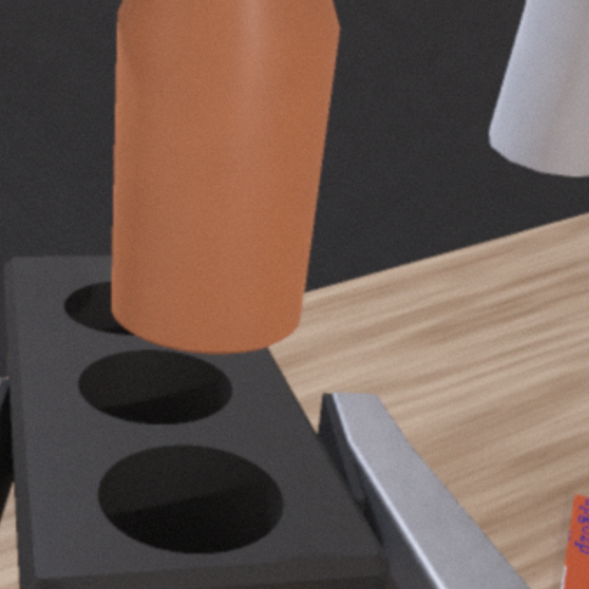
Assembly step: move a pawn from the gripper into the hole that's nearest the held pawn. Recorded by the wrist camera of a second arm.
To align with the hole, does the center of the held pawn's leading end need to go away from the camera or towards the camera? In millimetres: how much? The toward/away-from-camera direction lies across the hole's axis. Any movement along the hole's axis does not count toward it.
Away, 0.1 mm

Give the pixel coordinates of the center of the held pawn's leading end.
[205, 312]

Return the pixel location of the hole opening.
[190, 495]

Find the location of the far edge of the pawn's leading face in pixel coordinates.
[208, 278]

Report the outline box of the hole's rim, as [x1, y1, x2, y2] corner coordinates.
[97, 444, 283, 554]

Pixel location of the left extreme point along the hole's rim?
[98, 487]

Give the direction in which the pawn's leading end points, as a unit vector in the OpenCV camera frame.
[-0.05, 0.86, 0.51]

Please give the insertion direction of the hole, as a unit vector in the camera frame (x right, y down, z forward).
[-0.05, 0.86, 0.51]

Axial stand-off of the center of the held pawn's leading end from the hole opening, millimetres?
25.6 mm

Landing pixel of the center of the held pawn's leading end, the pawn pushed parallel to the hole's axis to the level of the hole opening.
[191, 495]

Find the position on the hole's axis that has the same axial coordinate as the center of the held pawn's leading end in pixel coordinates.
[205, 312]

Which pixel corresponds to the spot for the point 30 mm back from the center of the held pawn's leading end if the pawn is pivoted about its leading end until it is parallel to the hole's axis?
[228, 32]
